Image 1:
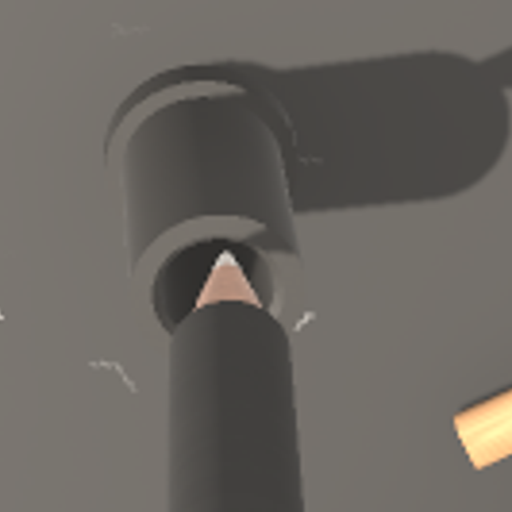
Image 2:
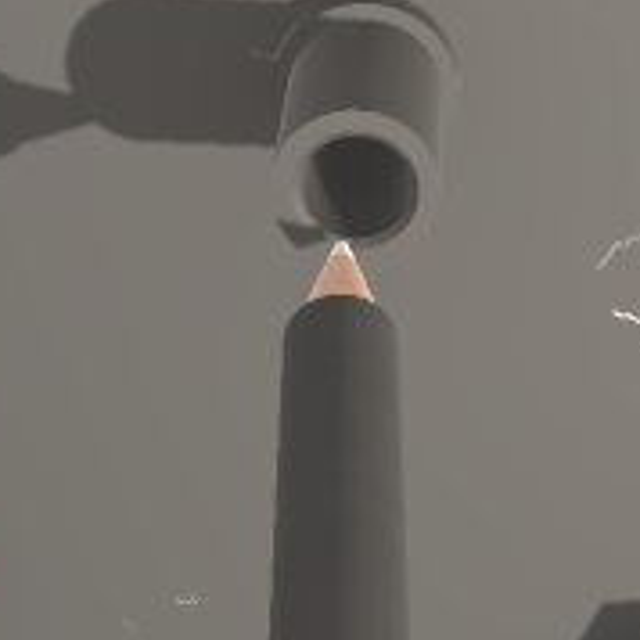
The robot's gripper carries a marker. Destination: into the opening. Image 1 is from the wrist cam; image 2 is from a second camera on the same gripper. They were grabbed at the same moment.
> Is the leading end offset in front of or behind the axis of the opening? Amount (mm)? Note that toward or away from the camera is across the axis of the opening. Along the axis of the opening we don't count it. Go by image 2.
behind, 5.7 mm

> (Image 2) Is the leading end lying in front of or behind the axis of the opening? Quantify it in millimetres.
behind, 5.7 mm

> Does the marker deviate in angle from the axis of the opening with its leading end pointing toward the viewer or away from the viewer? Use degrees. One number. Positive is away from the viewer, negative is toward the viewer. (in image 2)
-3

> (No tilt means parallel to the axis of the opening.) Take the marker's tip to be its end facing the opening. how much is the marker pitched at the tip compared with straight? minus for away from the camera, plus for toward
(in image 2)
+3°
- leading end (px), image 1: [226, 256]
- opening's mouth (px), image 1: [218, 293]
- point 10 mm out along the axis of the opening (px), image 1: [224, 339]
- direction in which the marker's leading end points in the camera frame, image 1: [-0.01, -0.42, 0.91]
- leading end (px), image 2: [341, 244]
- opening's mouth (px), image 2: [355, 191]
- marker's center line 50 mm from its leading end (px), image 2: [340, 494]
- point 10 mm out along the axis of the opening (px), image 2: [351, 227]
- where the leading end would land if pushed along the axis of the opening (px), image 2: [342, 236]
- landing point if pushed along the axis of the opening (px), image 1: [224, 246]

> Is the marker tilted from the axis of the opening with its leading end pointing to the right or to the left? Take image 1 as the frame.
right

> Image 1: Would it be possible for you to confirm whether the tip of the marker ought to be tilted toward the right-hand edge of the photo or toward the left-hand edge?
It ought to be tilted toward the left-hand edge.
